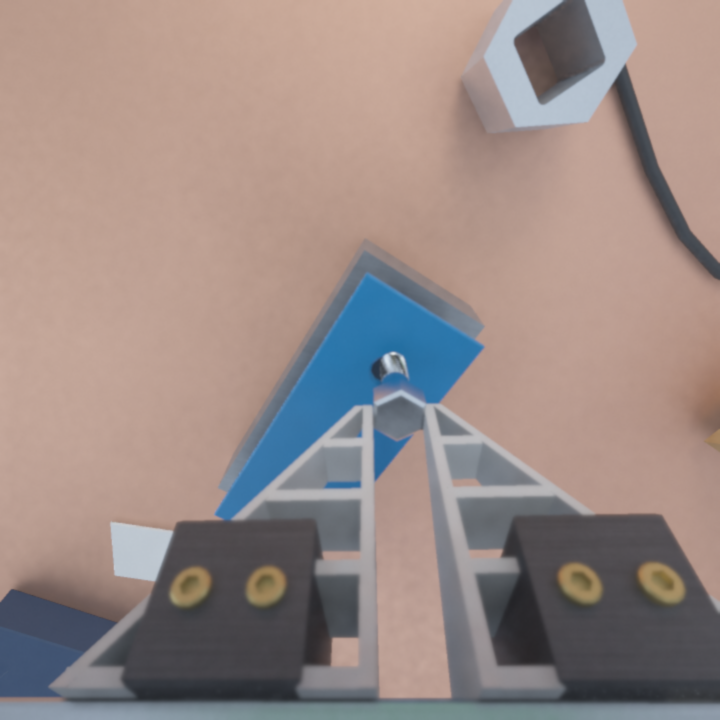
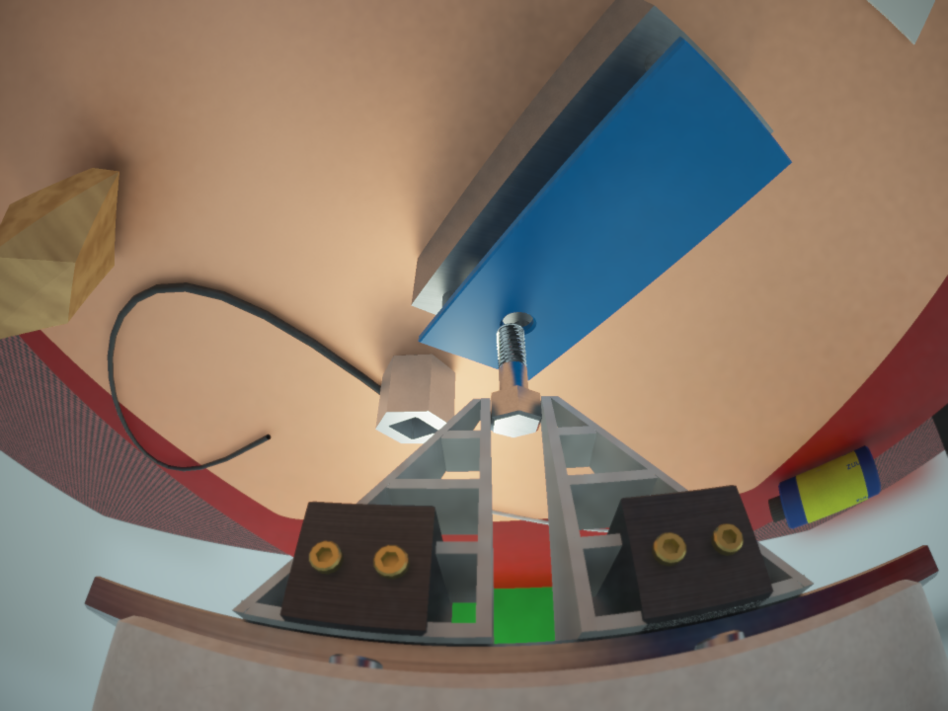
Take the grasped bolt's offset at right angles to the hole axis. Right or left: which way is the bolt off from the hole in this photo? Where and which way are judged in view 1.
It's off to the right.
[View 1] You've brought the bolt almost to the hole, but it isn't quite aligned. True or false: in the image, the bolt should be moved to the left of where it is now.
True
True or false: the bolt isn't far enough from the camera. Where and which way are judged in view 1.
True
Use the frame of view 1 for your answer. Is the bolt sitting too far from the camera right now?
No
